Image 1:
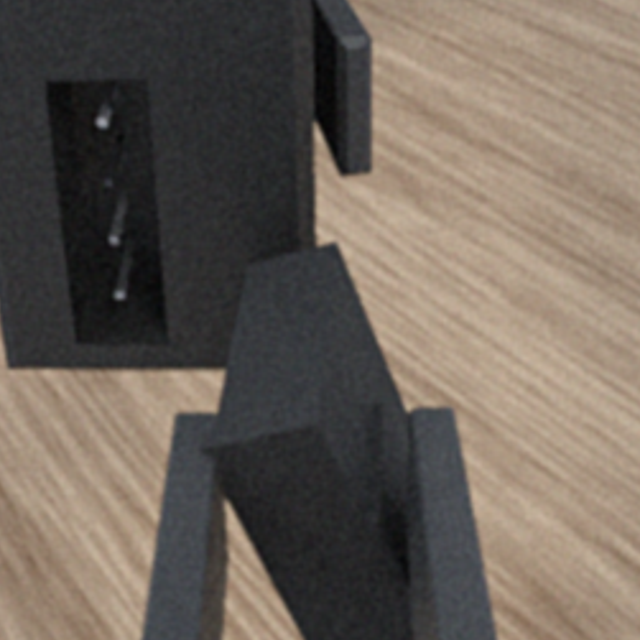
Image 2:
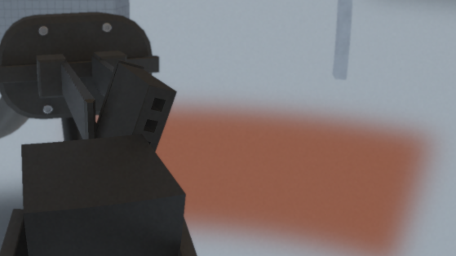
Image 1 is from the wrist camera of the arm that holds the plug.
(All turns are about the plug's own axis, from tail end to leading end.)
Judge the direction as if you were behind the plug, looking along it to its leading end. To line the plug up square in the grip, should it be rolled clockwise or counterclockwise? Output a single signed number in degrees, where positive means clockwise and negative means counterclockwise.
+19
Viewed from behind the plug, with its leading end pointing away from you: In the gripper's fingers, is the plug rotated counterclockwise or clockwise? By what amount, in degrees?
19 deg counterclockwise
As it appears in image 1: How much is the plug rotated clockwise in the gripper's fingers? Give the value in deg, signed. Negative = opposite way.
-19
